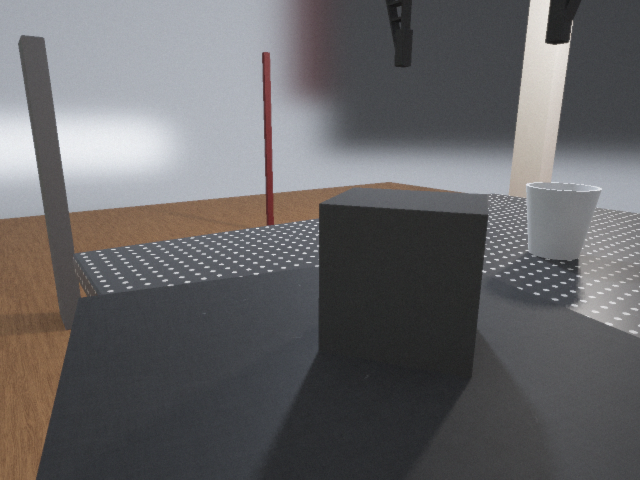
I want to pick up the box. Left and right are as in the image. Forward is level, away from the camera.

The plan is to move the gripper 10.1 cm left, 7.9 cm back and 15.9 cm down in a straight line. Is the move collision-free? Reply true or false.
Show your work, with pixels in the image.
Path of the gripper's tip: (466, 56) to (299, 351)
Height above the table: 18.1 cm to 2.2 cm
Nothing is in the way.
Answer: true
